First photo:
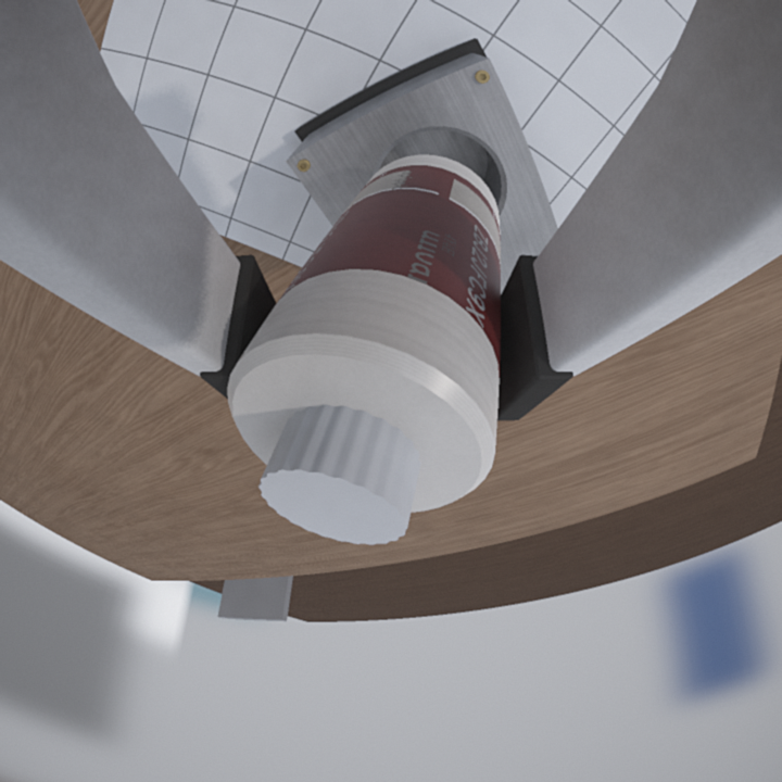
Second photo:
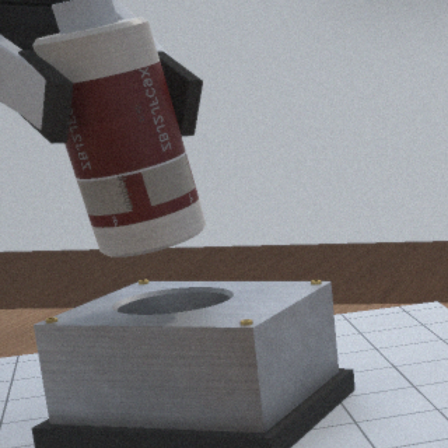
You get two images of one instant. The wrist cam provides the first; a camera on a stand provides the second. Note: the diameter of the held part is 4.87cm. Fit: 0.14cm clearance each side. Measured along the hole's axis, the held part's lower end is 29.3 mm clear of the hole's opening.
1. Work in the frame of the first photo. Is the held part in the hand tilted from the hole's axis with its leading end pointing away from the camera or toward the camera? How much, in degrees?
Away, 3 degrees

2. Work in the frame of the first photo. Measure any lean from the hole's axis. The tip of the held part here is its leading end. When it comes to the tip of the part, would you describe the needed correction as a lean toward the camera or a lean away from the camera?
Toward
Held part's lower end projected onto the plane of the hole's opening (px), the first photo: (425, 190)
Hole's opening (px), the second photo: (173, 300)
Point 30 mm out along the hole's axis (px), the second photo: (165, 236)
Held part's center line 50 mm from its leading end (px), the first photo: (401, 301)

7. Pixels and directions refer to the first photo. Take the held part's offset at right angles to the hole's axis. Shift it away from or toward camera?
Away

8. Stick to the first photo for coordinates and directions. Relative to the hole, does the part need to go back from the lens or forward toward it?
Back from the lens, 1.1 mm.
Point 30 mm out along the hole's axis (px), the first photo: (444, 222)
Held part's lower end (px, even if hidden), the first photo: (428, 220)
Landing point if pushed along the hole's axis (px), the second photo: (162, 302)

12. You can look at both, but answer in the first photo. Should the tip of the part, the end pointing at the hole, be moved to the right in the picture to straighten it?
No
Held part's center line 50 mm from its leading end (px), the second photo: (121, 132)
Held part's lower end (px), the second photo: (154, 240)
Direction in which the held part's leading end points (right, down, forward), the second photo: [0.19, 0.91, 0.36]
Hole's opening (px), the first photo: (439, 191)
